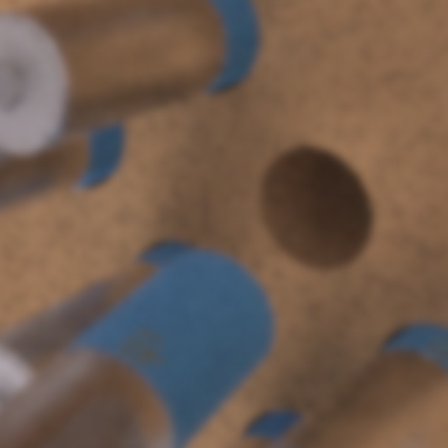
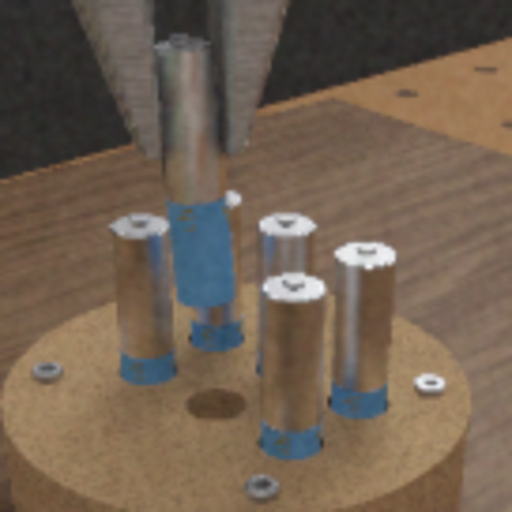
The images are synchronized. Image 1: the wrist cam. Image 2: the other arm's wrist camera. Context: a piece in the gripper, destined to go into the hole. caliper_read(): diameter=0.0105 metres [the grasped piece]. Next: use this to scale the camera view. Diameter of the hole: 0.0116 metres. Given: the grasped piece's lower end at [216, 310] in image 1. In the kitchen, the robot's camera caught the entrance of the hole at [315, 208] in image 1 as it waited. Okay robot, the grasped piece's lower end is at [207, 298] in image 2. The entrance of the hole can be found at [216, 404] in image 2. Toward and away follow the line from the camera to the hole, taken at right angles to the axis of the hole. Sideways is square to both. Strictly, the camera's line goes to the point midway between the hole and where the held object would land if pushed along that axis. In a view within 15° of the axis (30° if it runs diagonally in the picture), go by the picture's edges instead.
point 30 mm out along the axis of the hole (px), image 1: [145, 306]
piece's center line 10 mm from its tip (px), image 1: [161, 363]
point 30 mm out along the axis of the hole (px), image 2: [212, 256]
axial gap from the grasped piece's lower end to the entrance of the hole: 21 mm
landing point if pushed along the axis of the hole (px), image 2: [209, 396]
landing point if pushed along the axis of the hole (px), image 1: [324, 242]
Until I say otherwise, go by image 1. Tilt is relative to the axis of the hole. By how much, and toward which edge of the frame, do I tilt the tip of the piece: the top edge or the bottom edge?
6° toward the bottom edge
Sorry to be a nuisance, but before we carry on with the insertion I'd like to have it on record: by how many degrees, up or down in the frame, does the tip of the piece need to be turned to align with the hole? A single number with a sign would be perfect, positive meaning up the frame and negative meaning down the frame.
-6°
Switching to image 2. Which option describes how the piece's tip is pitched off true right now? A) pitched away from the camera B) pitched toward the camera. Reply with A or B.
B
